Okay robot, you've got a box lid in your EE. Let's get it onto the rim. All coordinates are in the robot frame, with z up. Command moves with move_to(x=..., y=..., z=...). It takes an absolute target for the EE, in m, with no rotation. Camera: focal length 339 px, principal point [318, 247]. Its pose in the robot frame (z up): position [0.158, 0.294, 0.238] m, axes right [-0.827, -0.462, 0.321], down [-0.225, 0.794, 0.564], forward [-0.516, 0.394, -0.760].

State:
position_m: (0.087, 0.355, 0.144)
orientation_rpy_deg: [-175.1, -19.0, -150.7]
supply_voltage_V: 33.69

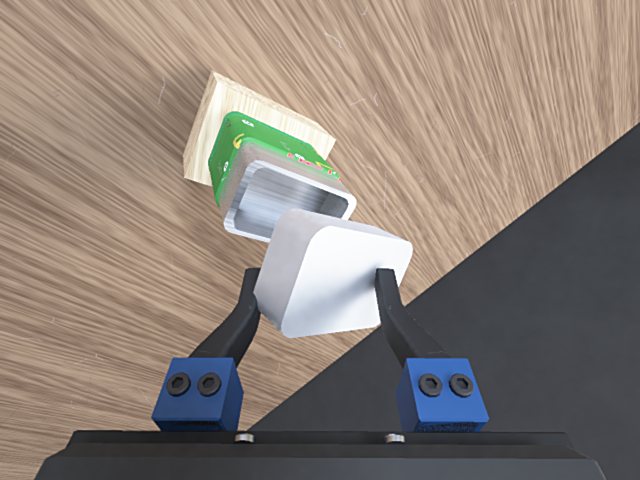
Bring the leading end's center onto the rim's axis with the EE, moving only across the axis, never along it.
move_to(x=0.094, y=0.350, z=0.144)

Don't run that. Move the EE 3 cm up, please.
move_to(x=0.087, y=0.355, z=0.174)
